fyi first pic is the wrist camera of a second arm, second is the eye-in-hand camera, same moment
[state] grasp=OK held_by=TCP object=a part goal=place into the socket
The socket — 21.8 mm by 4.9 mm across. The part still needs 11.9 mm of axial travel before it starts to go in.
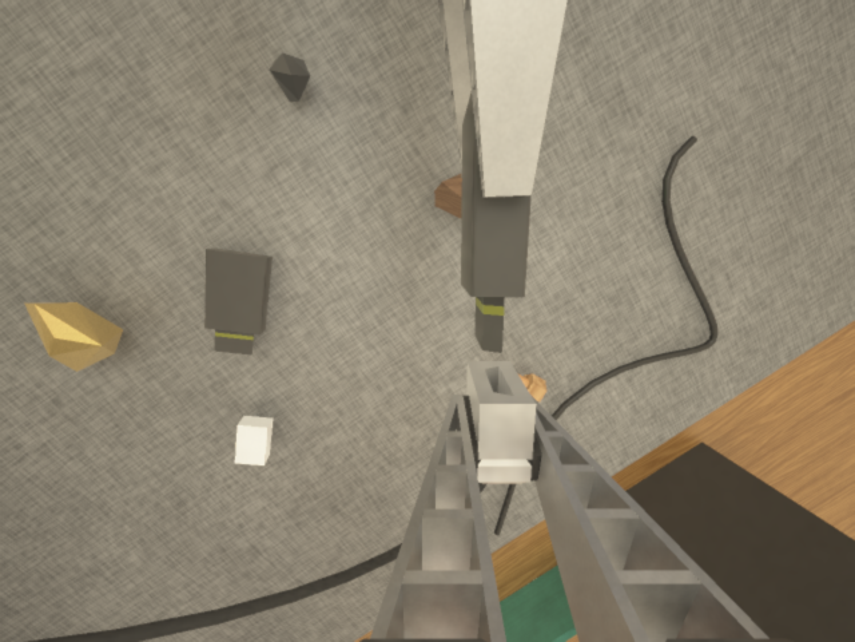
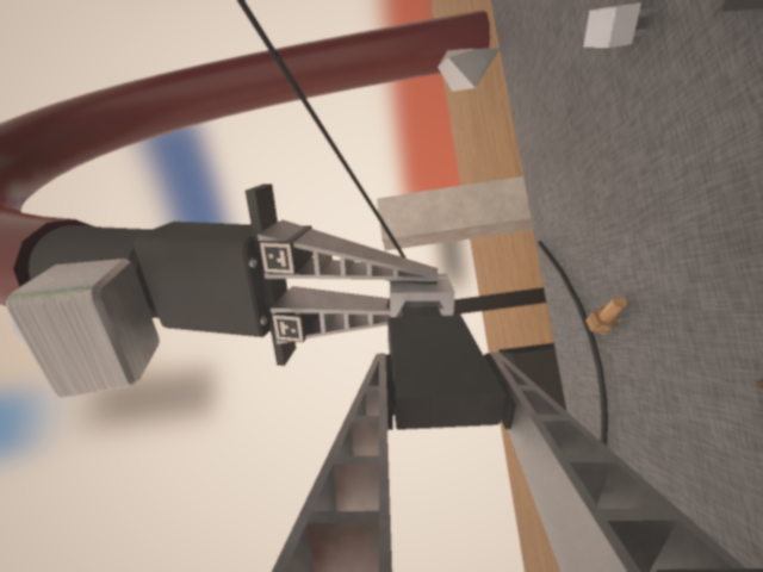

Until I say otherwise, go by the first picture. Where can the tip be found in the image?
x=486, y=342
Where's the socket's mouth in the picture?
x=497, y=379
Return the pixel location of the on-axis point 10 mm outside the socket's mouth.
x=498, y=346
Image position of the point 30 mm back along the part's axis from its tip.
x=490, y=228
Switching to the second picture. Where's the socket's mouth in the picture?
x=422, y=305
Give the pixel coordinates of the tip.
x=419, y=310
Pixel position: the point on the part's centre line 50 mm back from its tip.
x=443, y=390
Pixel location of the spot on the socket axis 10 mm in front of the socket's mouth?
x=424, y=315
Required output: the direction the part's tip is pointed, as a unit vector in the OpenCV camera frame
[-0.06, -0.44, 0.90]
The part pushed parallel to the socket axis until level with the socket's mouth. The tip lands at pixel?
x=416, y=298
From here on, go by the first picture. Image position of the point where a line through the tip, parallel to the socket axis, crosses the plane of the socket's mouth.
x=485, y=383
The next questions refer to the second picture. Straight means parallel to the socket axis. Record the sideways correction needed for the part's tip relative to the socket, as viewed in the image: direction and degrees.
Right, 3°
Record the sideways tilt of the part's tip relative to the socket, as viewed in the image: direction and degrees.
Left, 3°
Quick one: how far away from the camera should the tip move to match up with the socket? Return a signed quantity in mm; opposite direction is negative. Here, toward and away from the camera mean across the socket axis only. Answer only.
4.4
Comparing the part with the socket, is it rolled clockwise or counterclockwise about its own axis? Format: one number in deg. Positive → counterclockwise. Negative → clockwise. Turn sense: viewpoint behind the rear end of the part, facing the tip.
0
